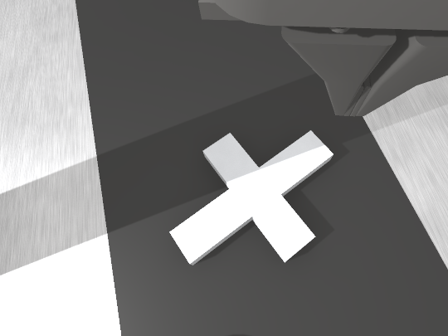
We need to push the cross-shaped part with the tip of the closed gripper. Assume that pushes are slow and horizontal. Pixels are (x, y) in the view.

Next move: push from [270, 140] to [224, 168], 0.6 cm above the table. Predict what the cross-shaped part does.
It slides, and turns counterclockwise by about 25° (seen from above).
